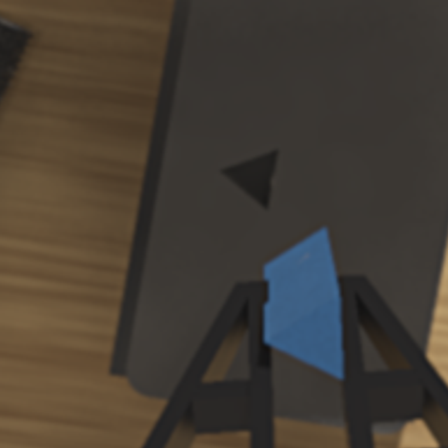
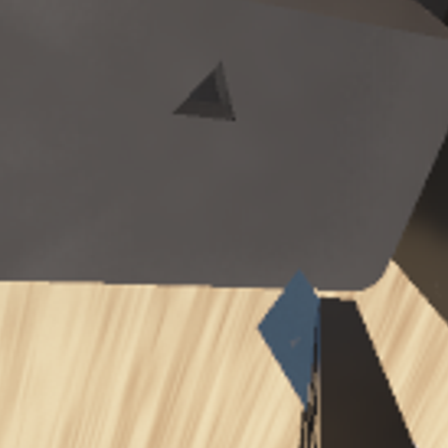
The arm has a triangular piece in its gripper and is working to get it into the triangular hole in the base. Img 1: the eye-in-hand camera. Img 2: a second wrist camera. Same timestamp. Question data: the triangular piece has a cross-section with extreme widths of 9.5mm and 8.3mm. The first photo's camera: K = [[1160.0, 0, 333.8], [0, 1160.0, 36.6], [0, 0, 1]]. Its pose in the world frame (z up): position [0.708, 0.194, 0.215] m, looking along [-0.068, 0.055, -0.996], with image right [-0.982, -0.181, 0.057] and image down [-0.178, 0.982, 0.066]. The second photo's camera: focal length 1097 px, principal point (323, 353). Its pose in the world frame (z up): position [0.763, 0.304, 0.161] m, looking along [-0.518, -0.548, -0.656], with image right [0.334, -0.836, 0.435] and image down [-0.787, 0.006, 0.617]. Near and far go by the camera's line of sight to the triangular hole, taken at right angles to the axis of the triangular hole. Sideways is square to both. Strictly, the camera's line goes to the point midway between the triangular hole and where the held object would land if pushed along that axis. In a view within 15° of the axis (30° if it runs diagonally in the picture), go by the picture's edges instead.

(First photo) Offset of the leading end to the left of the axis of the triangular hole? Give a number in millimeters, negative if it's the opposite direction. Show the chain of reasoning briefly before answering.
Leading end at (306, 263), triangular hole at (255, 176)
Gap along the axis ≈ 40.7 mm
Pushed straight in, it lands at (298, 199)
Its miss has a component of 43.0 px to the right
Scale that way ≈ 6.05 px/mm
Offset = 43.0 / 6.05 = 7.1 mm
Answer: -7.1
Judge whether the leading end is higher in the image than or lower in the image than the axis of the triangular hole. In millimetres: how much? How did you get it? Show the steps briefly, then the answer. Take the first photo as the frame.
Leading end at (306, 263), triangular hole at (255, 176)
Gap along the axis ≈ 40.7 mm
Pushed straight in, it lands at (298, 199)
Its miss has a component of 23.5 px toward the bottom of the picture
Scale that way ≈ 5.97 px/mm
Offset = 23.5 / 5.97 = 3.9 mm
Answer: 3.9 mm lower
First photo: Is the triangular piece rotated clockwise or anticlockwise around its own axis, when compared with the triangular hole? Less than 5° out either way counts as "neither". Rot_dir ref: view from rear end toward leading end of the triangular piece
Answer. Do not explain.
Anticlockwise
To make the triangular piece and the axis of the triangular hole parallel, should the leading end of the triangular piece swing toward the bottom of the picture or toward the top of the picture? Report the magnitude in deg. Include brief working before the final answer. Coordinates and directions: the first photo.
Leading end at (306, 263)
20 mm back along its center line: (312, 315)
If it were straight, that would be at (311, 309)
The difference has a component of 5.6 px toward the bottom of the picture
At about 8.64 px/mm, that's 5.6 / 8.64 = 0.6 mm
Its rear end leans asin(0.6 / 20) = 2° that way, so its leading end points toward the top of the picture
Answer: 2° down
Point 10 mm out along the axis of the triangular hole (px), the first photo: (254, 188)
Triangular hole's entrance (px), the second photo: (209, 99)
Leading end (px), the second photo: (293, 304)
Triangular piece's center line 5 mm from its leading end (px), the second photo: (309, 328)
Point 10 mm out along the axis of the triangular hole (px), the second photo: (235, 132)
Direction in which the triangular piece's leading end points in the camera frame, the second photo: [-0.40, -0.62, 0.67]
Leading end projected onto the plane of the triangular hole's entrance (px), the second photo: (179, 143)
